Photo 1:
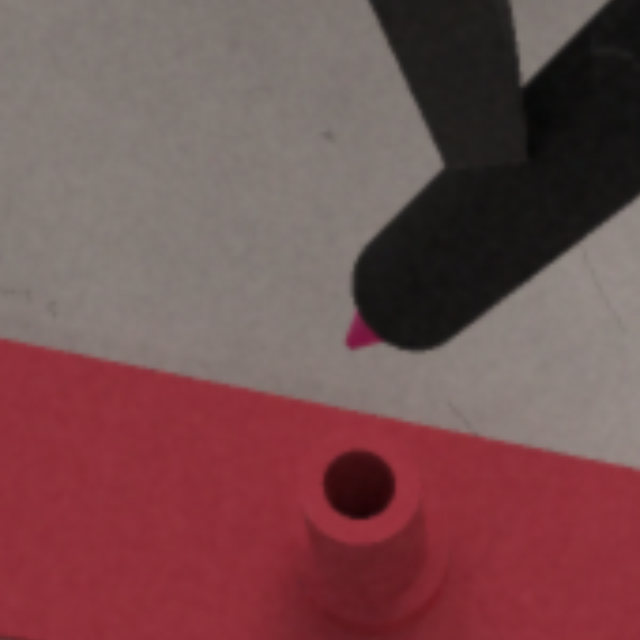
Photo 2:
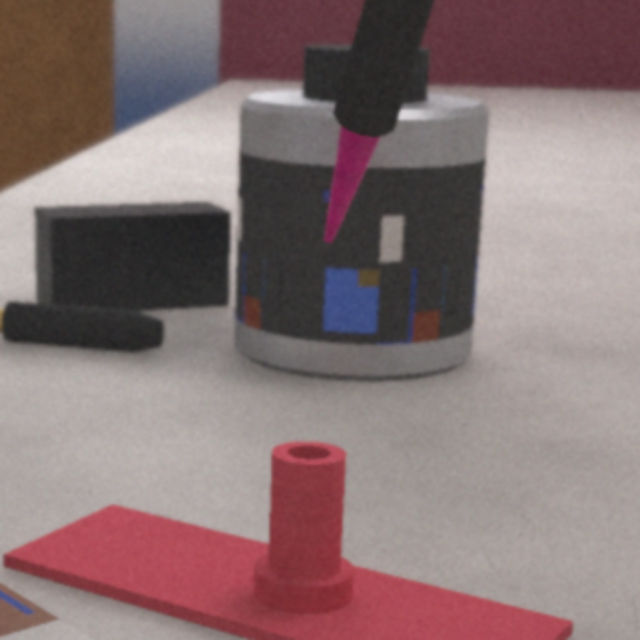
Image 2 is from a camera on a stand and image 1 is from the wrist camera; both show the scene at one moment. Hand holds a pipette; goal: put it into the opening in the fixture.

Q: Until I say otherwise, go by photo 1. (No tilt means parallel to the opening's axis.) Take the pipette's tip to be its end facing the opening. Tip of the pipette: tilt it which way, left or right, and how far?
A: 15° to the right
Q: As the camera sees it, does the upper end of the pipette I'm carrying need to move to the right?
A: No
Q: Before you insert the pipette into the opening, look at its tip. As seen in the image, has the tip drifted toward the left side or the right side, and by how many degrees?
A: The left side, 15 degrees
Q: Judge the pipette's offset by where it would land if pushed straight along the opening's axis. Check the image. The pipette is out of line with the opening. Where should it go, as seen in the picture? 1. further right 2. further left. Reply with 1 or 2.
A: 2
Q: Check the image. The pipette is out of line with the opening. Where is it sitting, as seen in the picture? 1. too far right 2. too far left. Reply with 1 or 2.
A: 1
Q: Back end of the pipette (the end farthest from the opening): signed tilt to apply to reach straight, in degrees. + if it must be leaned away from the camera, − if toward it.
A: 13°
